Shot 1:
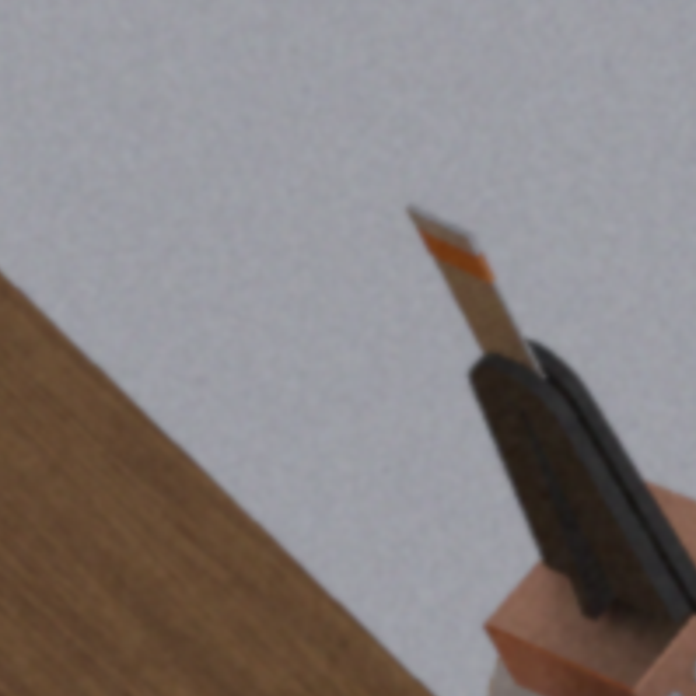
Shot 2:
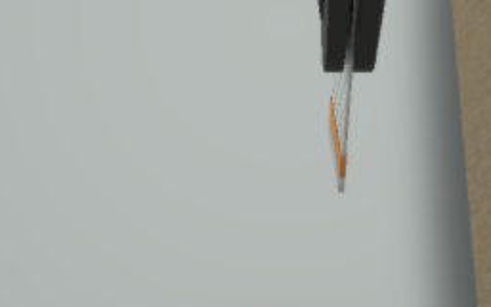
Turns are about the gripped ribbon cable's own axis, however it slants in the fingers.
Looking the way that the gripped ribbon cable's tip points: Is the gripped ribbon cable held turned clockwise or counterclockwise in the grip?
Counterclockwise

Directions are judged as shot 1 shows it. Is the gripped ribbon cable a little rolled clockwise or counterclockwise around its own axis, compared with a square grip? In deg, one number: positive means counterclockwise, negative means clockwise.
-4

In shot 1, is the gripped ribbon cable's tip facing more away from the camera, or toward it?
Toward

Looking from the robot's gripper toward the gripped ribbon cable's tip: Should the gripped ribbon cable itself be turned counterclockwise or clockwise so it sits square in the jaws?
Clockwise

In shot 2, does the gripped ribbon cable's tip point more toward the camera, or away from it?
Away
